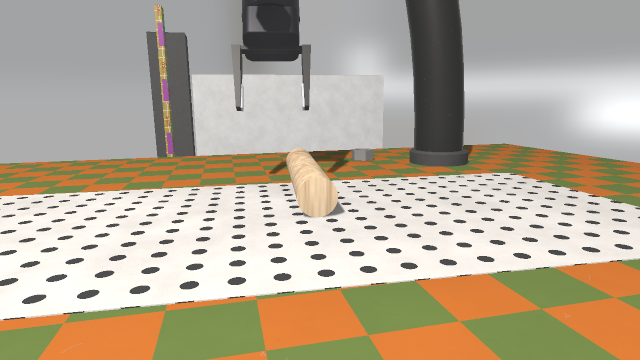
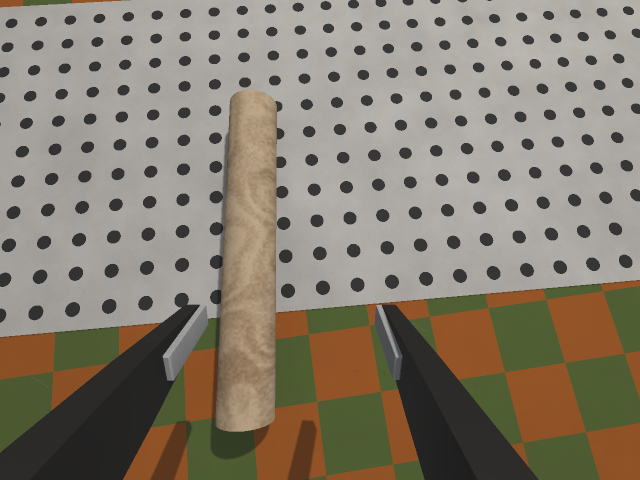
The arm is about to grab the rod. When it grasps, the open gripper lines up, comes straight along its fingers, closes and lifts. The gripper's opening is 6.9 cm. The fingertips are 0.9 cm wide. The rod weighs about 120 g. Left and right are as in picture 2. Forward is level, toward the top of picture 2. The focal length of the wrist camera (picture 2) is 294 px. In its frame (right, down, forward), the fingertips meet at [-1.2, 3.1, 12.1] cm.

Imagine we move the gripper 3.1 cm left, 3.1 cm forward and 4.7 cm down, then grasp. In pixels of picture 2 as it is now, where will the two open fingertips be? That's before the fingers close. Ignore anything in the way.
[187, 257] and [305, 257]

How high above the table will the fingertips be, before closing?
4.2 cm

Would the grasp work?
No.
